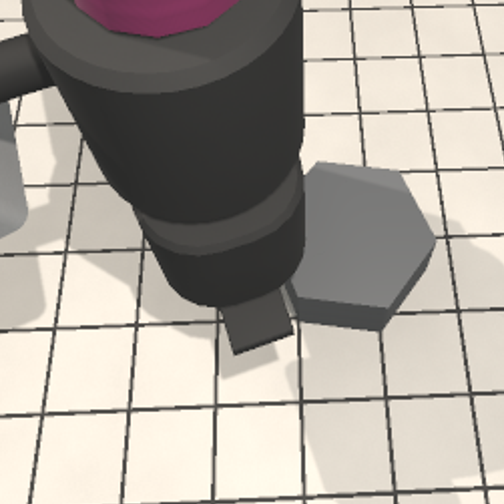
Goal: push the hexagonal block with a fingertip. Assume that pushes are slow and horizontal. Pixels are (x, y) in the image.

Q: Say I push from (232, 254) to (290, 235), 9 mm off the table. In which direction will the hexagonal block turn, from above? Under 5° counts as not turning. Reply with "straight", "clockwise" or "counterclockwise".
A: clockwise
